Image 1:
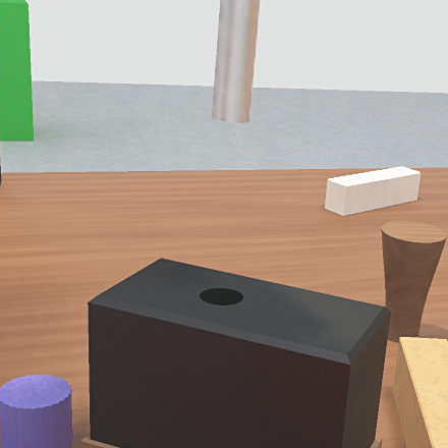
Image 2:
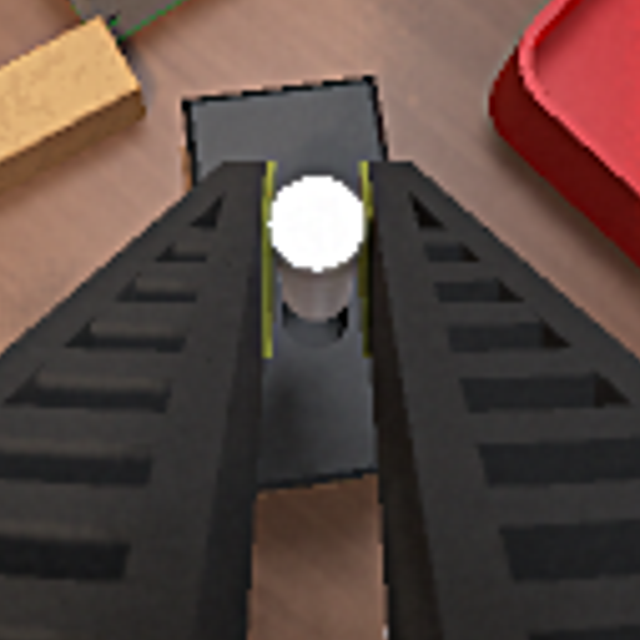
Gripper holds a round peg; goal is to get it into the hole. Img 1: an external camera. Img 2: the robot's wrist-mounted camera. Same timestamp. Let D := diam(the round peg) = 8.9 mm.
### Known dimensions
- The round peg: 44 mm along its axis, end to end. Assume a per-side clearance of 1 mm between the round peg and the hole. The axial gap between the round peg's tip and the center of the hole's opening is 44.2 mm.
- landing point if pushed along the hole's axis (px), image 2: (300, 323)
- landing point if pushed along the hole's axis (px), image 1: (222, 292)
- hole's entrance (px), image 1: (221, 296)
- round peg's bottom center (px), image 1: (230, 119)
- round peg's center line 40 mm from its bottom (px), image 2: (317, 230)
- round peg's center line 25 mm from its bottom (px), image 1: (239, 8)
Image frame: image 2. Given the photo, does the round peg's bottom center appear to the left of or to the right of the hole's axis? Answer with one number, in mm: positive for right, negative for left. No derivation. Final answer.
-2.4
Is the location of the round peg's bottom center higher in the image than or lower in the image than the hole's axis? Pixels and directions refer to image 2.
lower
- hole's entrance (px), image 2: (315, 315)
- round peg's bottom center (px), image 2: (317, 286)
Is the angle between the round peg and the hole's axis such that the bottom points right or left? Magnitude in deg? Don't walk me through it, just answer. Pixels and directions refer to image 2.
right, 4 degrees
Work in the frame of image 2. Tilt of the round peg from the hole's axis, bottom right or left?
right
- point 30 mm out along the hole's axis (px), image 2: (328, 291)
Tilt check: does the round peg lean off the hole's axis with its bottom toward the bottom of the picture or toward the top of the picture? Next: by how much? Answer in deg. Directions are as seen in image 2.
0 degrees
